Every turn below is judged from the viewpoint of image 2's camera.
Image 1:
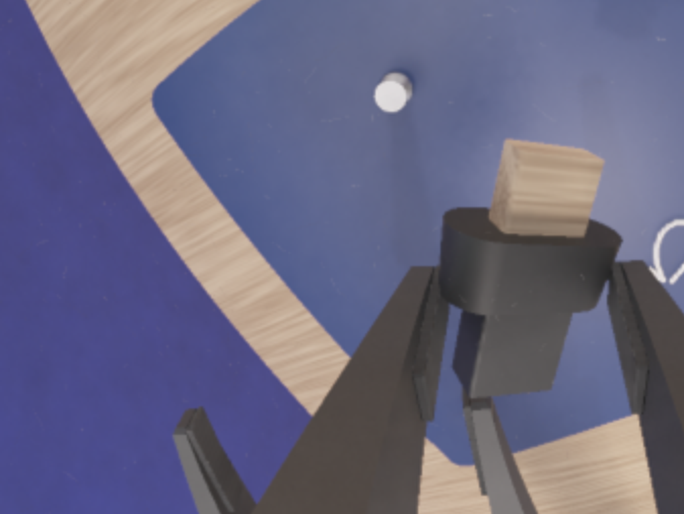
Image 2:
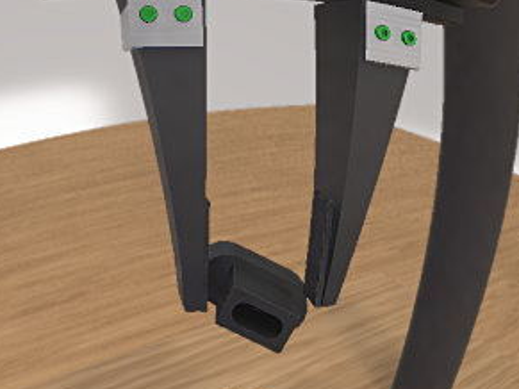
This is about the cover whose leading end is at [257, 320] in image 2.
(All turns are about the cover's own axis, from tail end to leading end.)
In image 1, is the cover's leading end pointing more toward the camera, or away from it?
Away
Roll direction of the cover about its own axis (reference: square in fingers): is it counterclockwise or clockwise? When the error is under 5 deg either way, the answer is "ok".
Clockwise
